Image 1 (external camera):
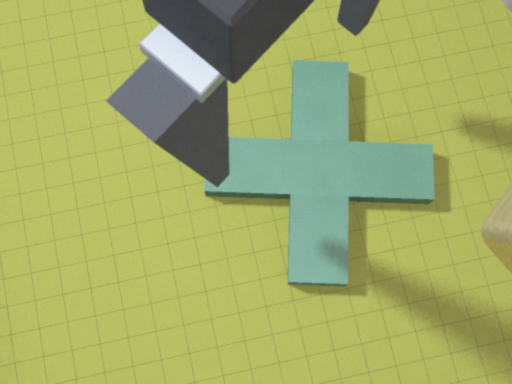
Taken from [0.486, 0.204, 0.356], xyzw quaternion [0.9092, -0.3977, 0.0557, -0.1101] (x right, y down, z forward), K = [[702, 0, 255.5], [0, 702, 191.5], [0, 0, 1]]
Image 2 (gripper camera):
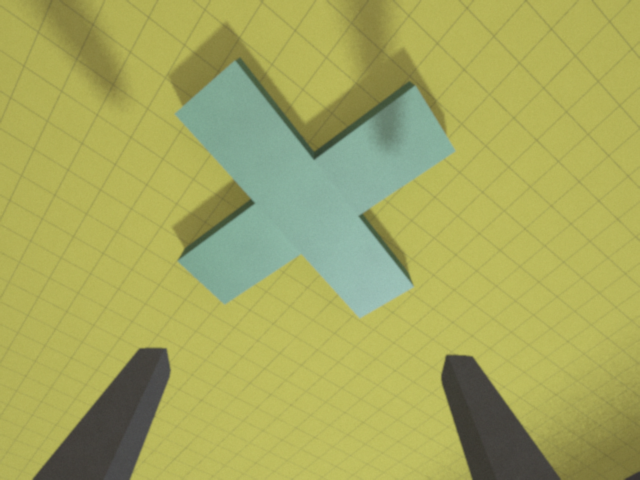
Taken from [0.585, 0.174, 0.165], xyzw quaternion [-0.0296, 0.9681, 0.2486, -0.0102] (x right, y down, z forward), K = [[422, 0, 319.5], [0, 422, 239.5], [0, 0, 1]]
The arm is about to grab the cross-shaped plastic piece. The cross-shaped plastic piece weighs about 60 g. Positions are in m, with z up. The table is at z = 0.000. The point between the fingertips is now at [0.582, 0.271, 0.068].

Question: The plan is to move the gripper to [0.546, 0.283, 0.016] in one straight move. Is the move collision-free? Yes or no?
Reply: Yes

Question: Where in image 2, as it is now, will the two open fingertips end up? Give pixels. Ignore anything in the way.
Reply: [293, 296] and [489, 302]

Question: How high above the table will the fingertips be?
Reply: 0.016 m

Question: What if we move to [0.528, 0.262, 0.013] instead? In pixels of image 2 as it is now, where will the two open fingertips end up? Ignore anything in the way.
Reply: [337, 253] and [540, 259]

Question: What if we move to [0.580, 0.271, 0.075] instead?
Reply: [170, 377] and [458, 384]

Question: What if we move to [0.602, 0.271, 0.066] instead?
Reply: [108, 351] and [380, 357]

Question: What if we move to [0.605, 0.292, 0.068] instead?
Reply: [107, 403] and [365, 408]

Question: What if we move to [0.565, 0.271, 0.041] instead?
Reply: [239, 307] and [470, 313]

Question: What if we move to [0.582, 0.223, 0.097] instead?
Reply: [95, 285] and [530, 297]

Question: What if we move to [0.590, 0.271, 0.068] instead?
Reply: [142, 358] and [418, 364]
